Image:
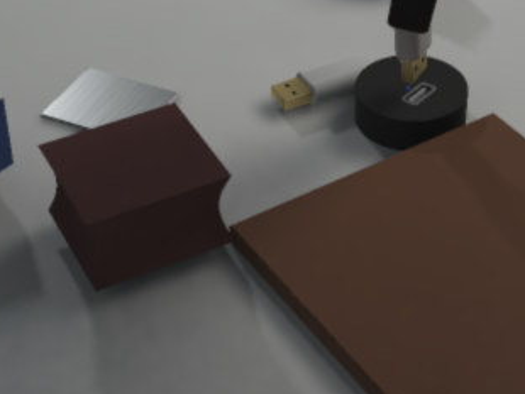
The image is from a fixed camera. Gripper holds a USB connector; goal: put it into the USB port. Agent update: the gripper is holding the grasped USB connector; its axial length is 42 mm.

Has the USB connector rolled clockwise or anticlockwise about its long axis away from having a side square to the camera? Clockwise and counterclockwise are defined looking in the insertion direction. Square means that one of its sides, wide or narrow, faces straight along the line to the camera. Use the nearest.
clockwise
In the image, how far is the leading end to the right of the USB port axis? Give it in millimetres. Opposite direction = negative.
-2.2
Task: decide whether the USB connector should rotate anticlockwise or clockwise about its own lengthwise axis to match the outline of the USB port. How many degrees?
8° clockwise
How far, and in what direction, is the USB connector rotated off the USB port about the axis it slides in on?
8 degrees counterclockwise
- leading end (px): [414, 73]
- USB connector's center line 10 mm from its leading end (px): [413, 53]
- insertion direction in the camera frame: [0.01, 0.80, 0.60]
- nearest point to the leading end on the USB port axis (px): [420, 75]
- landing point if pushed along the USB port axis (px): [413, 92]
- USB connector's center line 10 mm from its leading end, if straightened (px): [415, 51]
